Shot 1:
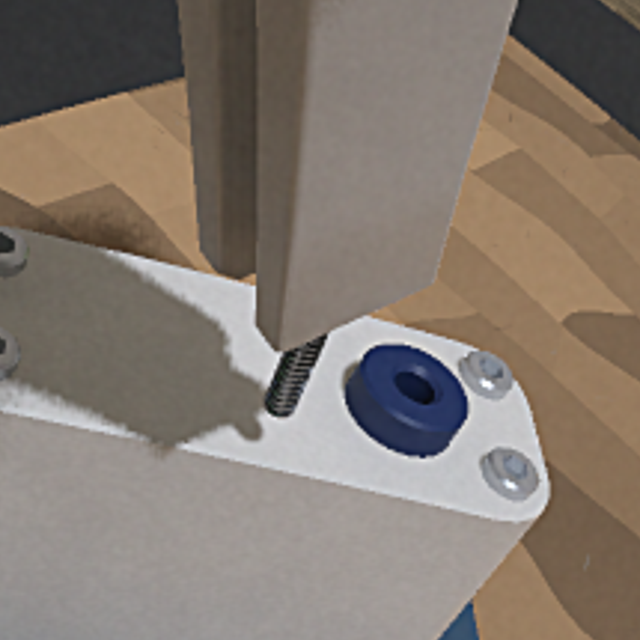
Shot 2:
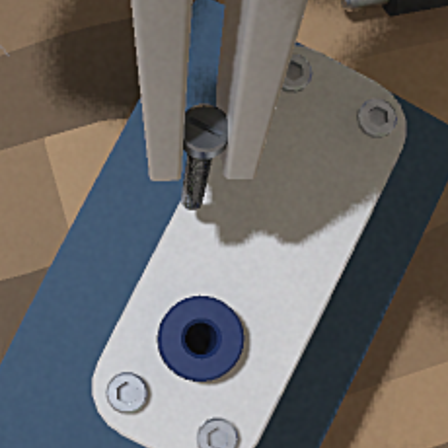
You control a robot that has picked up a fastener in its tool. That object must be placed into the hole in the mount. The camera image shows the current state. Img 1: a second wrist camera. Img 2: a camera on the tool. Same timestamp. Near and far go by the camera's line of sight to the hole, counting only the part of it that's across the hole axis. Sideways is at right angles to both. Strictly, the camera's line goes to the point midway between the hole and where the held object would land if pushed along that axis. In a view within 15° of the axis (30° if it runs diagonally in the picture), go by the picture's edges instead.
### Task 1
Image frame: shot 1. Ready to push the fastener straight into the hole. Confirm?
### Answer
No. Tilt the fastener's rear end 4.1 degrees right and 6.5 degrees farther from the camera, pivoting on its tip. Move the fastener 9.6 mm right and 15.7 mm farther from the camera. Then push it straight in.
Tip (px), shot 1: (278, 406)
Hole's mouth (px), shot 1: (417, 383)
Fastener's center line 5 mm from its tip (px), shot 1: (295, 367)
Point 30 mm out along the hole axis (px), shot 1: (576, 143)
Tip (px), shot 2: (191, 200)
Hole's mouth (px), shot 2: (201, 338)
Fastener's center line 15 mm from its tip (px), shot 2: (199, 161)
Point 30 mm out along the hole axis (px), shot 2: (223, 327)
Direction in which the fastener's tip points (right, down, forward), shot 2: [-0.06, 0.12, 0.99]
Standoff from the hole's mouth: 1.6 mm
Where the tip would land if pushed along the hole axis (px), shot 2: (191, 202)
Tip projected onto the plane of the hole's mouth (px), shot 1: (271, 418)
